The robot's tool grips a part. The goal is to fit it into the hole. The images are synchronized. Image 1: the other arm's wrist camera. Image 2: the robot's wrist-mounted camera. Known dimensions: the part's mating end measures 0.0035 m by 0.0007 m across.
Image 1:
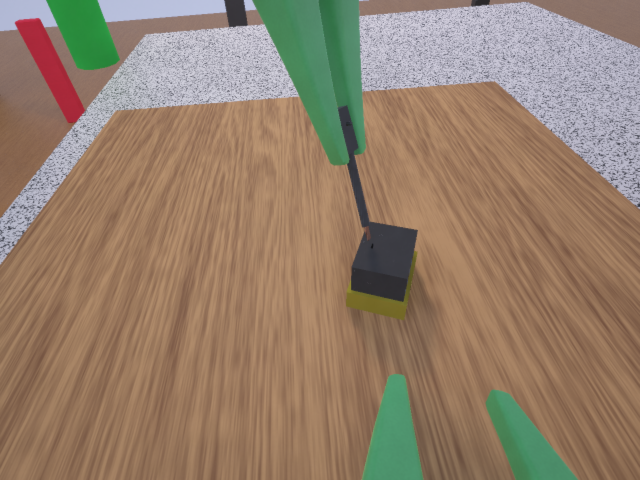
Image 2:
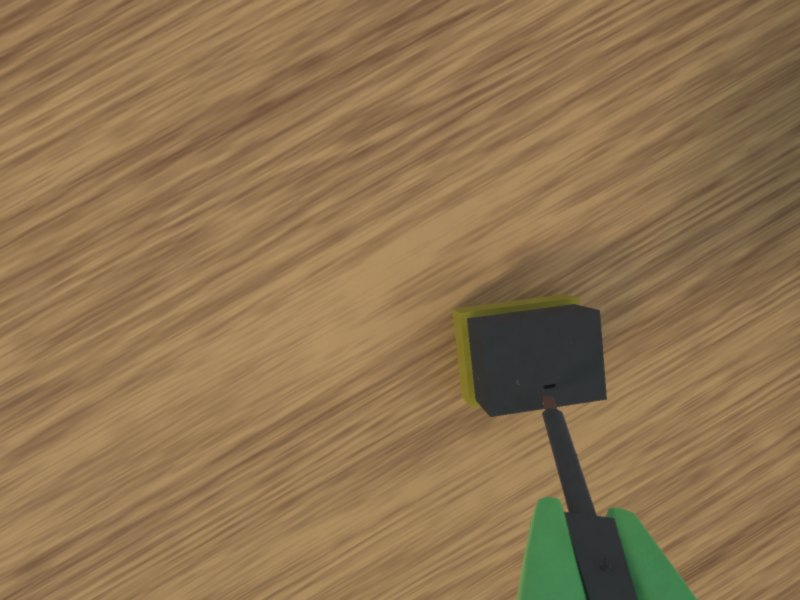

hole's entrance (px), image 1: (372, 246)
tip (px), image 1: (369, 239)
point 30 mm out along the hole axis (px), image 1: (375, 200)
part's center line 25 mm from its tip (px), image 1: (359, 195)
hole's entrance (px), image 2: (549, 386)
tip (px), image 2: (547, 397)
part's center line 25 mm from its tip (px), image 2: (564, 453)
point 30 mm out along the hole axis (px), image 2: (596, 417)
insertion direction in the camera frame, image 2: [-0.10, -0.09, 0.99]
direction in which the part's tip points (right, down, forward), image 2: [0.08, -0.41, 0.91]
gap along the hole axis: 3 mm
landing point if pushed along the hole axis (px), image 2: (544, 394)
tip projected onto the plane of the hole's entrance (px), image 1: (369, 242)

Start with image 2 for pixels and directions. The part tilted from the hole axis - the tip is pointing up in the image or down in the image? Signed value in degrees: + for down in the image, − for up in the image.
-18.9

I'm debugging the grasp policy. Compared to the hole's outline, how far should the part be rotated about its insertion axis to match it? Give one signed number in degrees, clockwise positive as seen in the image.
-11.7°

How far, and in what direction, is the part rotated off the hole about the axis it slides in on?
11.7 degrees clockwise

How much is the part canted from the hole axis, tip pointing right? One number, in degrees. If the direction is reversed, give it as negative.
10.2

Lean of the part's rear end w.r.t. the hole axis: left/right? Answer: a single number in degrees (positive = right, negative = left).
-10.2

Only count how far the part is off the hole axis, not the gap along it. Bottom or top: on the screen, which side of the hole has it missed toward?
bottom

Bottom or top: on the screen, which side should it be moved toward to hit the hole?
top
